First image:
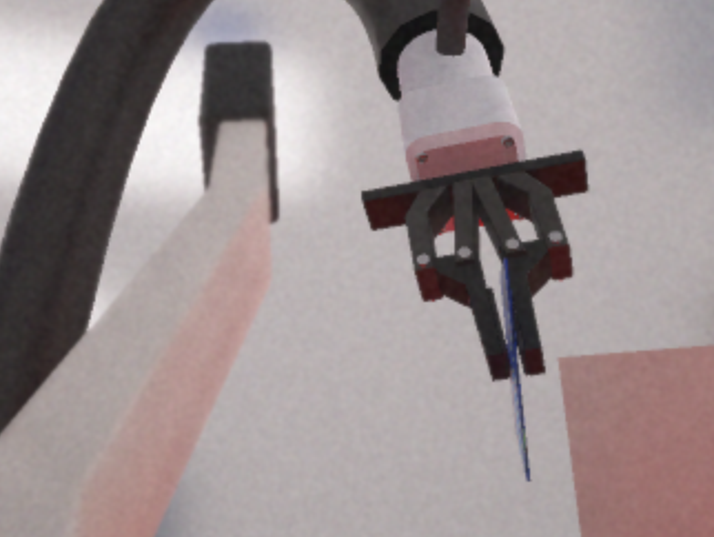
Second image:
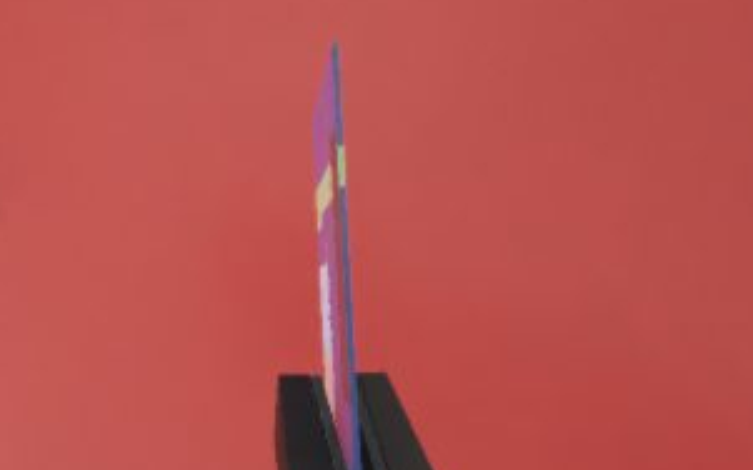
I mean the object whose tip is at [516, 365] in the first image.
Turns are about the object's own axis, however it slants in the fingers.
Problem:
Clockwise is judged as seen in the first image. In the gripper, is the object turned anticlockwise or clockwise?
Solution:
clockwise

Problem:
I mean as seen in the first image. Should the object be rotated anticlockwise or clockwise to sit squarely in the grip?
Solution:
anticlockwise

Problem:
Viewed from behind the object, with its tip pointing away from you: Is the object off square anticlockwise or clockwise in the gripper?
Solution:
anticlockwise

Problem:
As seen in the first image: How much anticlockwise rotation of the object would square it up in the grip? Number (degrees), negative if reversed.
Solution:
7.6

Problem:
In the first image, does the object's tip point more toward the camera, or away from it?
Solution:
toward
